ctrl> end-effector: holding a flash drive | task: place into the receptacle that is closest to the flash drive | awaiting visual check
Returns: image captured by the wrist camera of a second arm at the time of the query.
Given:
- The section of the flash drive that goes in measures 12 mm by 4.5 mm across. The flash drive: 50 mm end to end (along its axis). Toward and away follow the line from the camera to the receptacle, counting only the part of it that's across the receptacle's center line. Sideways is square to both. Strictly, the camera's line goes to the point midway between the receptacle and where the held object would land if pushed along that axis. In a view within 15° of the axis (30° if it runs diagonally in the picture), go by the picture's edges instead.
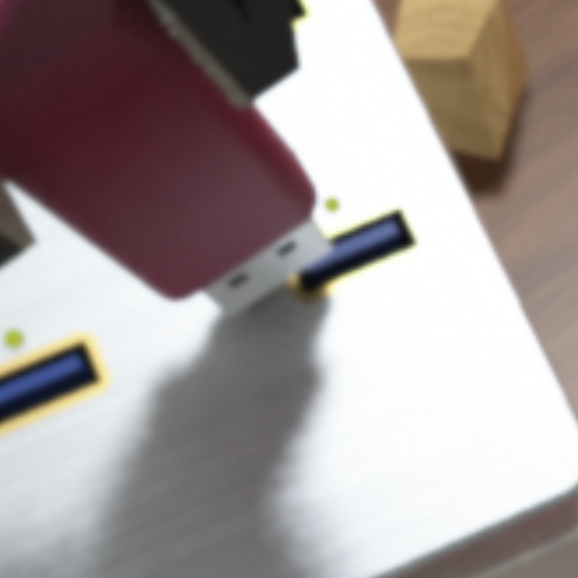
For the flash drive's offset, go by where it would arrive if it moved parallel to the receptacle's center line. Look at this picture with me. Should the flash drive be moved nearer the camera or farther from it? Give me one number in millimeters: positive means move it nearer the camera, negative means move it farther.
-0.8 mm
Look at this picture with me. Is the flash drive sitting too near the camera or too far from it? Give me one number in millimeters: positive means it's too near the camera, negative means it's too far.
+0.8 mm
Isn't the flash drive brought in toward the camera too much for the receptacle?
Yes
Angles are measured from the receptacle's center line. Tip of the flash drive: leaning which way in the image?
Right
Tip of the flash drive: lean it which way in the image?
Left
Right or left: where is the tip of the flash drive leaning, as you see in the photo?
right
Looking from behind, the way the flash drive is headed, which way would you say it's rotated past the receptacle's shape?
Counterclockwise.
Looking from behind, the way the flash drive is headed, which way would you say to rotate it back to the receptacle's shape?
Clockwise.
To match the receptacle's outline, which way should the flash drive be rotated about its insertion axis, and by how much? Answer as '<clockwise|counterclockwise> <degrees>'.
clockwise 6
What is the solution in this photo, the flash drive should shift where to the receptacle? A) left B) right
B
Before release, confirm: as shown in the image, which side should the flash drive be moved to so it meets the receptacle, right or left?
Right
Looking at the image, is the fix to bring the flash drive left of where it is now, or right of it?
The fix is to bring it right.
